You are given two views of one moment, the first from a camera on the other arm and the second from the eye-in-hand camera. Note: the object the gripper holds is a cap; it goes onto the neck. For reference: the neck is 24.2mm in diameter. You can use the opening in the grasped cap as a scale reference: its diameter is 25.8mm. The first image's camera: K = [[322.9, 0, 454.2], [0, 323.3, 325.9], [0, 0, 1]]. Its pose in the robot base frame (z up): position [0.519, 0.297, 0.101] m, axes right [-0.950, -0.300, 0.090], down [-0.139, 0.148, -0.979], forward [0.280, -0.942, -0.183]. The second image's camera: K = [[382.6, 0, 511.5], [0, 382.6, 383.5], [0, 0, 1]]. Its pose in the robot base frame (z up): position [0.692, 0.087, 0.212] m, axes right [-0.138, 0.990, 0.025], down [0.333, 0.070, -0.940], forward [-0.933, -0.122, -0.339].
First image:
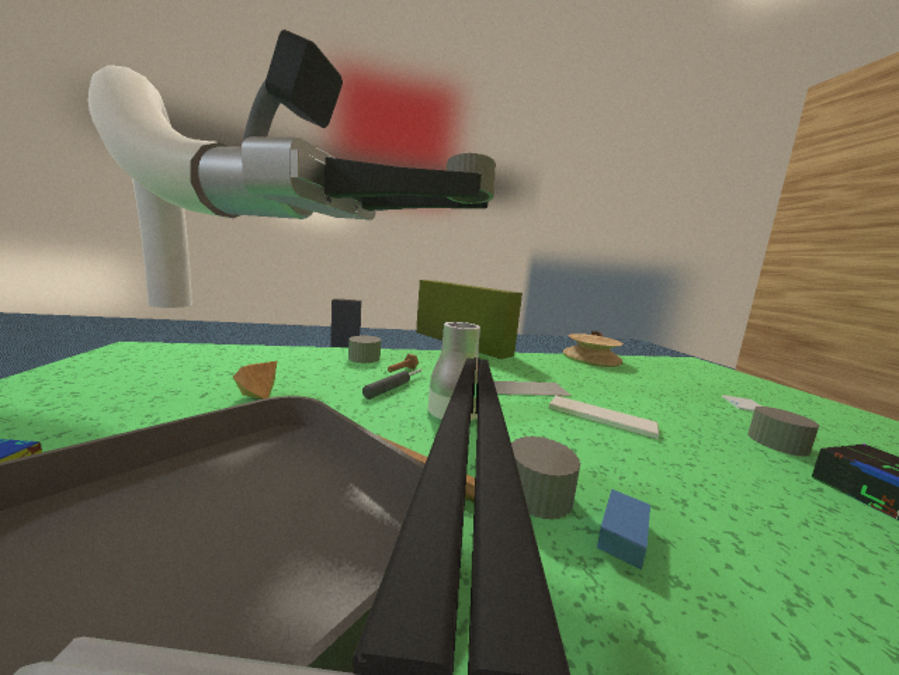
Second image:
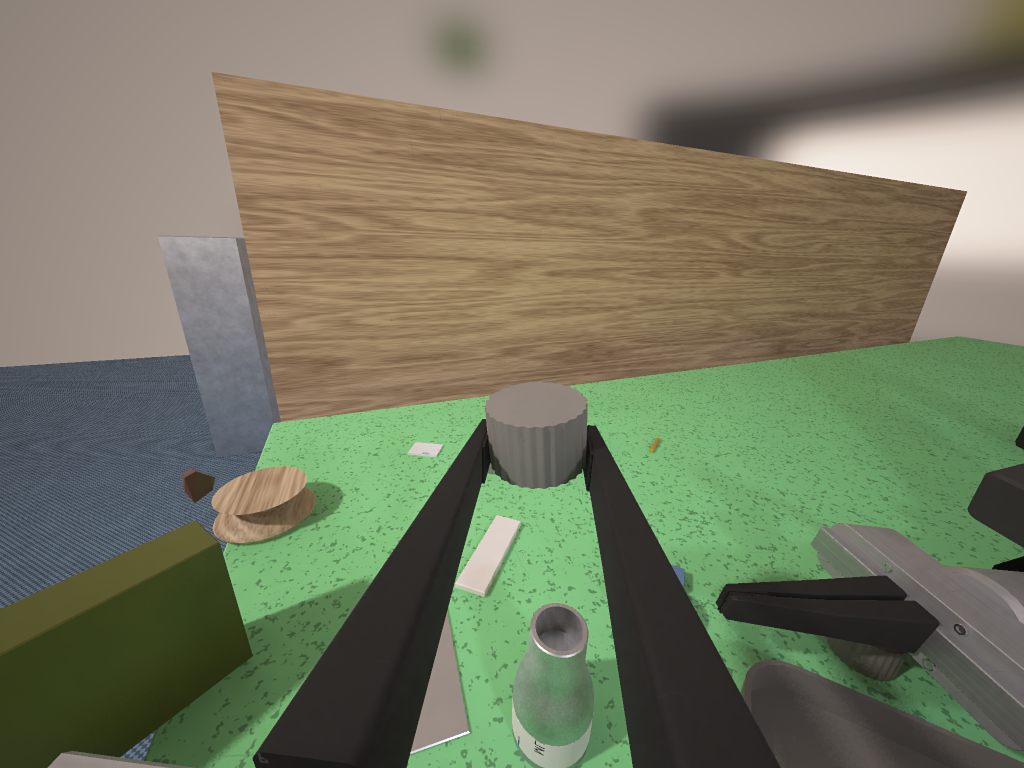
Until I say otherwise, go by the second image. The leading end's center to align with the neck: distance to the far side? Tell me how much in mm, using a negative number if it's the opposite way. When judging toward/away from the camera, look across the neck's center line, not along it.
+6.7
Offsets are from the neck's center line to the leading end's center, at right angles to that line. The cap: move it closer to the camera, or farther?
Farther
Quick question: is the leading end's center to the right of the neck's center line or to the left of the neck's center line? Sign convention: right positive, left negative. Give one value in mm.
-12.2
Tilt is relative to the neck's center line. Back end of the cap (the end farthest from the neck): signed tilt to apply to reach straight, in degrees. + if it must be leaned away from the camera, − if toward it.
4°
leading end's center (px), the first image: (469, 196)
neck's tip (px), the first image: (462, 325)
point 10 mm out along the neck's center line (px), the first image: (463, 310)
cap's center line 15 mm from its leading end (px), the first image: (470, 172)
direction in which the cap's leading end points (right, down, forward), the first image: [-0.04, 1.00, 0.09]
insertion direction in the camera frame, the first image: [-0.09, 0.98, 0.18]
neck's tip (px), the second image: (559, 627)
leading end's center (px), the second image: (538, 458)
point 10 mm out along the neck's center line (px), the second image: (560, 609)
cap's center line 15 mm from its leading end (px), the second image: (536, 418)
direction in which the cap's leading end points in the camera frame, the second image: [0.06, 0.92, 0.40]
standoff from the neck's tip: 83.1 mm
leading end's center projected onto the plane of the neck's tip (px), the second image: (528, 638)
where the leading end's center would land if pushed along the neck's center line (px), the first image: (458, 321)
